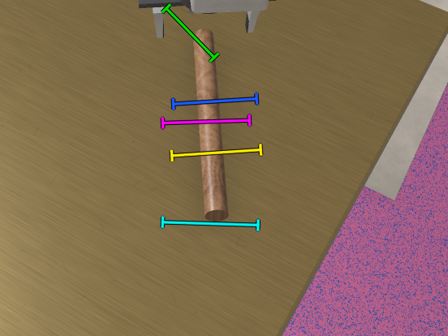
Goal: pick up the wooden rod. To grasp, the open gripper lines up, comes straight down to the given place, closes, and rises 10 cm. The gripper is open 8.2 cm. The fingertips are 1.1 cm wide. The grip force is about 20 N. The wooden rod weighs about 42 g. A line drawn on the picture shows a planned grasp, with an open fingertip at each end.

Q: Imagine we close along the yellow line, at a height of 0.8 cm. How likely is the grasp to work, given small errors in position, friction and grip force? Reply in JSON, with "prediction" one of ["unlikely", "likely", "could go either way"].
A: {"prediction": "likely"}
